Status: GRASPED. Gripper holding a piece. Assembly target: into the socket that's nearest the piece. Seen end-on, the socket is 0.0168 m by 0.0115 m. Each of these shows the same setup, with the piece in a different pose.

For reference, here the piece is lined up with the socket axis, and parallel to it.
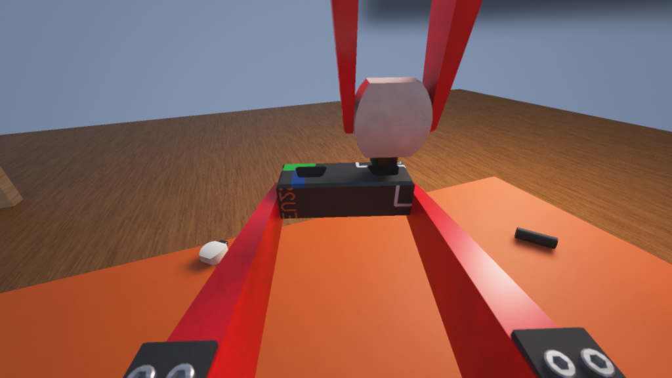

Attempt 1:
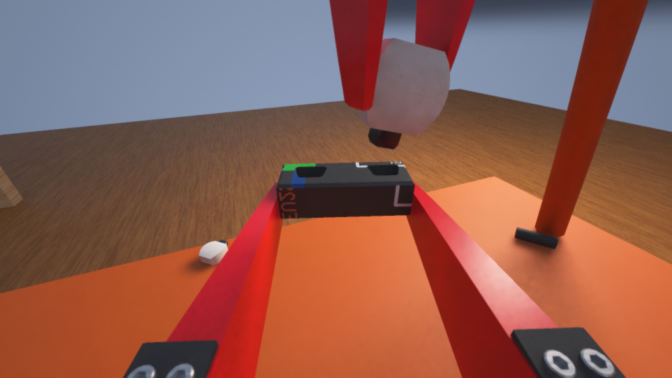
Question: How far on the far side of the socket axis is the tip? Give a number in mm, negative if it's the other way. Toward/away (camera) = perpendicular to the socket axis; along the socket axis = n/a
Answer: -7.2
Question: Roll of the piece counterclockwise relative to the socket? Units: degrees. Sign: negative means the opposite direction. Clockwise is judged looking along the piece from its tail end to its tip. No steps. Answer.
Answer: 7.7
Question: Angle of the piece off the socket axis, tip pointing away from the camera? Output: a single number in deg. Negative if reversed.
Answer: -8.6
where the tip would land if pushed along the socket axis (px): (380, 176)
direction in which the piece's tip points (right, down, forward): [-0.21, 0.88, 0.42]

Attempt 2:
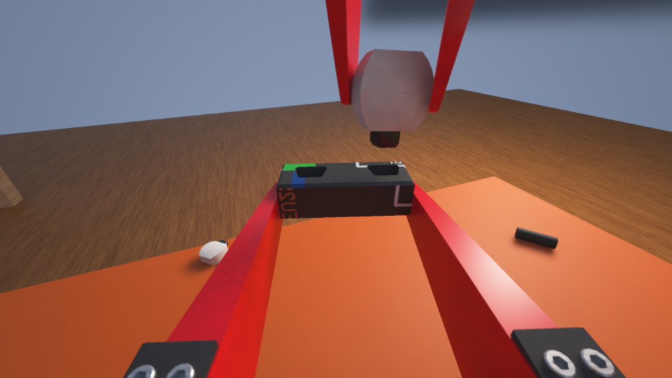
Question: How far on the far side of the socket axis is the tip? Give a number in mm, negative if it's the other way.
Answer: 1.6
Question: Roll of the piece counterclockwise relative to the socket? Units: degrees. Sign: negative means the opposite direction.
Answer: 8.3
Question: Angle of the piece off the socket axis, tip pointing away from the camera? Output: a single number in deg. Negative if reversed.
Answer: -11.9
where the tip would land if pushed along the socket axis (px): (383, 168)
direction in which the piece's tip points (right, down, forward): [-0.02, 0.94, 0.34]

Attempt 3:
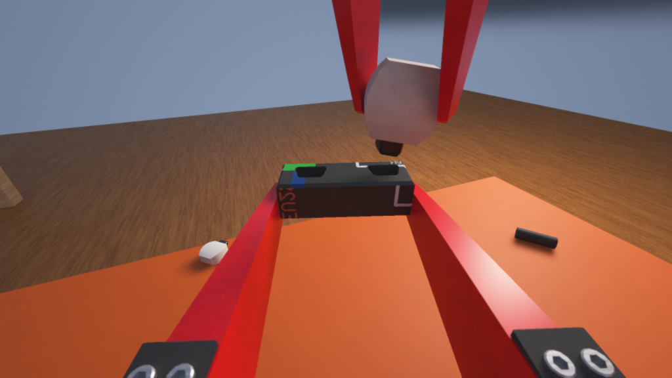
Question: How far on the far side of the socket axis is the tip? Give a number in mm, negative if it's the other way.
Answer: 2.9
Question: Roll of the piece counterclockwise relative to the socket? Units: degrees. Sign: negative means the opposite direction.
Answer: -5.7
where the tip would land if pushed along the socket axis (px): (386, 167)
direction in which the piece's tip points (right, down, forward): [-0.14, 0.84, 0.52]

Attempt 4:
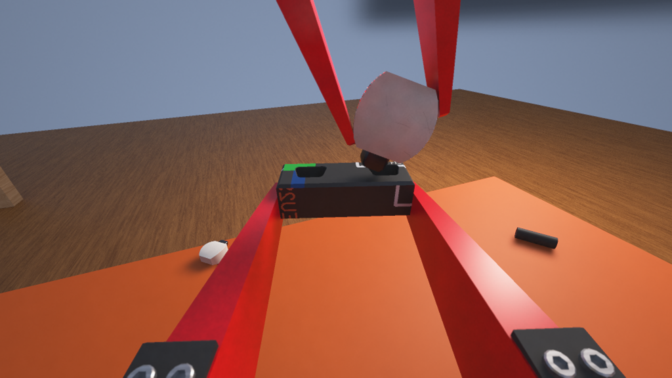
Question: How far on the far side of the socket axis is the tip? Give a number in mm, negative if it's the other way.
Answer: -6.4
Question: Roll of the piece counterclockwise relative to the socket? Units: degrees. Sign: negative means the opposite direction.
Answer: -10.2
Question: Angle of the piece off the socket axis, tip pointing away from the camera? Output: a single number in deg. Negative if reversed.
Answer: -9.5
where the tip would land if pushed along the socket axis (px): (371, 174)
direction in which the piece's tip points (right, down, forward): [-0.33, 0.85, 0.41]

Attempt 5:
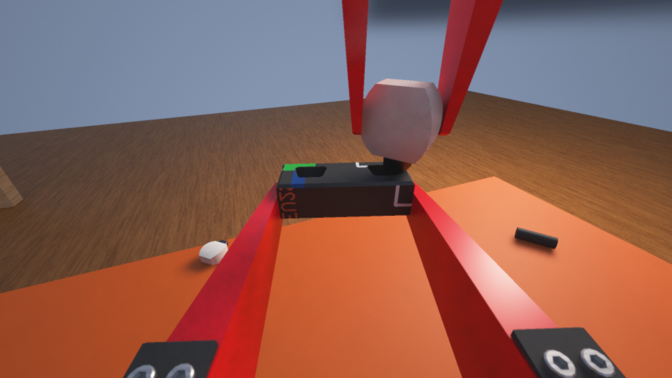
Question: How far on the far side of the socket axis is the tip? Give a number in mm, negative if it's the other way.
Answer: 1.3
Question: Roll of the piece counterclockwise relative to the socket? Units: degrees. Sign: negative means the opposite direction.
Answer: -34.0
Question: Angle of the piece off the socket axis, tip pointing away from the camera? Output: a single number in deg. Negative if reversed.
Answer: 0.9
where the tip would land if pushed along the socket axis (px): (395, 169)
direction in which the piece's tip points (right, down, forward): [0.03, 0.84, 0.54]
